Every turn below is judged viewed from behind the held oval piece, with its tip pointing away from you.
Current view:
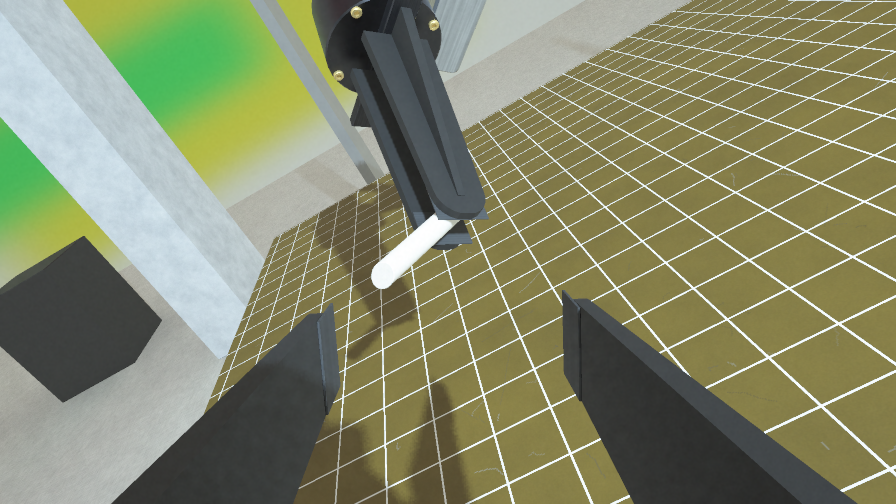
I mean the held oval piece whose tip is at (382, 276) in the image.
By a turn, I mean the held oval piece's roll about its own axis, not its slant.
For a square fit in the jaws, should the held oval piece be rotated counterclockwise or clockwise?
Clockwise
